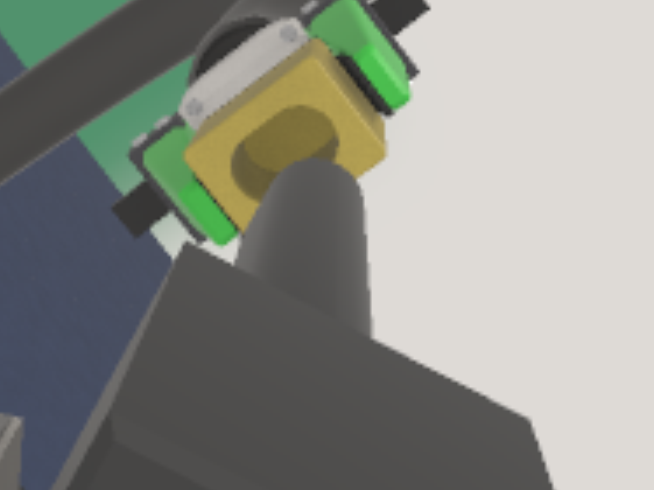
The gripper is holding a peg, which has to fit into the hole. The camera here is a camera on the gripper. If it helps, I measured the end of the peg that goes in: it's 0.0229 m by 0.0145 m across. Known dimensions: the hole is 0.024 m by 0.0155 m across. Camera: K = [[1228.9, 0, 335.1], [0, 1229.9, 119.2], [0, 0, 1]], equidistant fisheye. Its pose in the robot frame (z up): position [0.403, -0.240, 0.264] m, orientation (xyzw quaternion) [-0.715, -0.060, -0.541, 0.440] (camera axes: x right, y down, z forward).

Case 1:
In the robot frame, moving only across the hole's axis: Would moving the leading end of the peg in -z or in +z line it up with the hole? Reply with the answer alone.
-z
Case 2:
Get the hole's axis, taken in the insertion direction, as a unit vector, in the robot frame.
[0.60, 0.79, 0.10]
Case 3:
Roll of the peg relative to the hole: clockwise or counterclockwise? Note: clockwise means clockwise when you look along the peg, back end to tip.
counterclockwise
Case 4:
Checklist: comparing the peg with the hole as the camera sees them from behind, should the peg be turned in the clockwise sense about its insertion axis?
Yes
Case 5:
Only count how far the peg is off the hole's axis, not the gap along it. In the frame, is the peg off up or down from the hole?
up
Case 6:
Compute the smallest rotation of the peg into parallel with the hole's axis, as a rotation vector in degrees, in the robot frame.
[1, -1, 1]
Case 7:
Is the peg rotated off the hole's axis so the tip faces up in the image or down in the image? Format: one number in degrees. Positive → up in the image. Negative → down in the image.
-1.3
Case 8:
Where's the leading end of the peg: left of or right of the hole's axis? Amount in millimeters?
7 mm right
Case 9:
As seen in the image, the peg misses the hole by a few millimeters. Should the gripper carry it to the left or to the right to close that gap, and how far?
To the left, 7 mm
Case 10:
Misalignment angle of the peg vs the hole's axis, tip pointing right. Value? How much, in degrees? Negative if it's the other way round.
-0.9
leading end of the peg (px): (301, 230)
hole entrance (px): (284, 154)
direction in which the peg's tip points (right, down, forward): [0.01, -0.18, 0.98]
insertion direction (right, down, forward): [0.02, -0.20, 0.98]
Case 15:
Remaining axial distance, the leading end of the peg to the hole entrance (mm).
Hard to tell when looking along the axis: roughly 59 to 85 mm. A look from the side would help.
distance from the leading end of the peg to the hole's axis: 9 mm
